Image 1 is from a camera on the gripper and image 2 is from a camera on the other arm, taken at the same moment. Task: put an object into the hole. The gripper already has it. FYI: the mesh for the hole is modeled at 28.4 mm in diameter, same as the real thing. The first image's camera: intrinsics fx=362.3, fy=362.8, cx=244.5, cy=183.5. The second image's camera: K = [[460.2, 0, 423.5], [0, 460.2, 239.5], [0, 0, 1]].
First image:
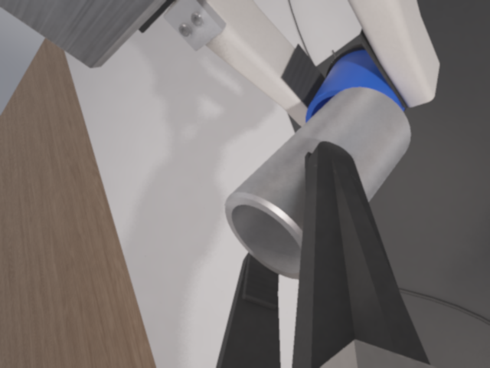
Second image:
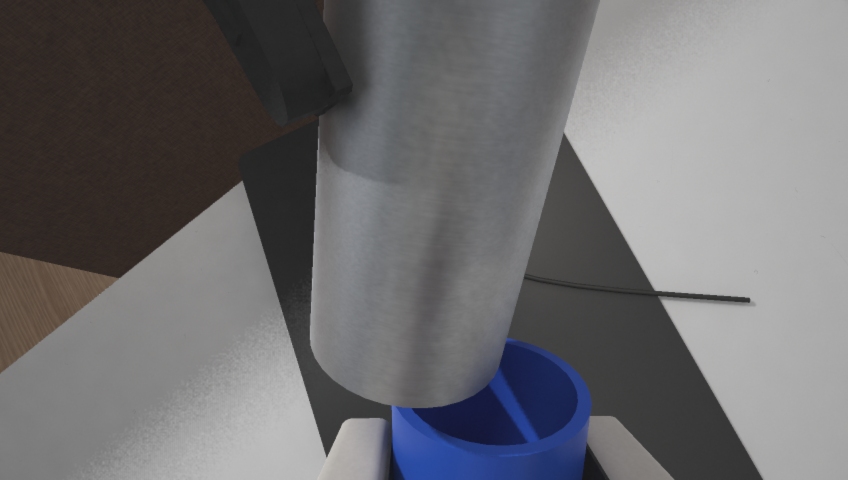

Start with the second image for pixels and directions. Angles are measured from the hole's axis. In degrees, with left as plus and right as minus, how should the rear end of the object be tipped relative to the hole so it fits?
+9°
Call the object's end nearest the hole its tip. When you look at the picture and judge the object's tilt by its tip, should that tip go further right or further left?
The tip should go further right.
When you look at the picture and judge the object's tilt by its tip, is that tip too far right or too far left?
The tip is too far left.
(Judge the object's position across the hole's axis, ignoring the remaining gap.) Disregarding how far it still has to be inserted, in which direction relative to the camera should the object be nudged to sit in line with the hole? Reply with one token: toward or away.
away
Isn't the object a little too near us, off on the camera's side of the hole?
Yes
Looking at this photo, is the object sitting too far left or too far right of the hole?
It's sitting too far left.
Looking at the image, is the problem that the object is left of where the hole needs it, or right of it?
It's left of it.
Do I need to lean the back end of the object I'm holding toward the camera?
No.
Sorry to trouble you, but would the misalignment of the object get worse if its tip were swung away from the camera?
Yes
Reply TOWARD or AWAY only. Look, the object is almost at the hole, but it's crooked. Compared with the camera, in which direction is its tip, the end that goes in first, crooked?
AWAY
